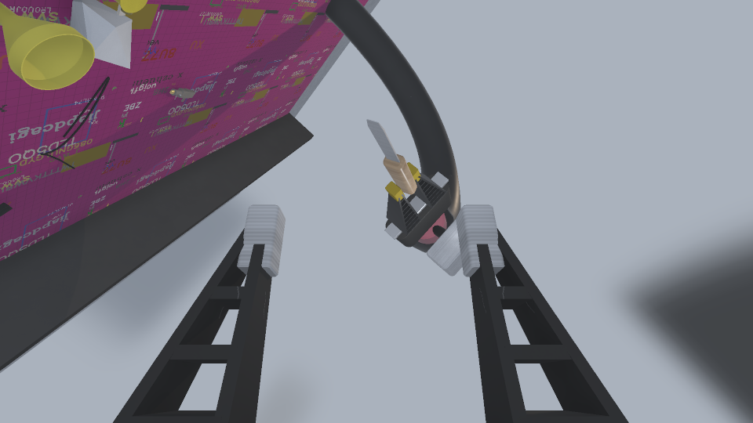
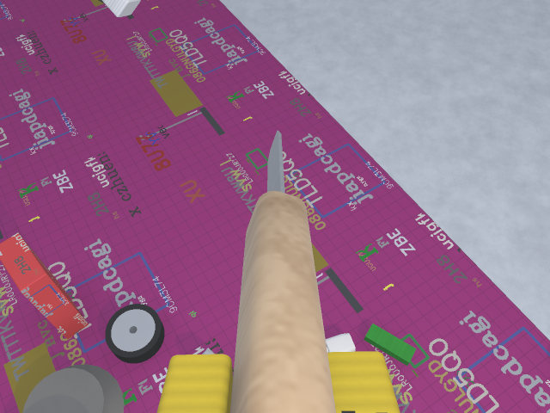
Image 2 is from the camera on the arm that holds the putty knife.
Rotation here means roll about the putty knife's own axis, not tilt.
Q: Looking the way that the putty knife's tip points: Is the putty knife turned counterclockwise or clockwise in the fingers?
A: clockwise

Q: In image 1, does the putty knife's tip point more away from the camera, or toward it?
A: toward
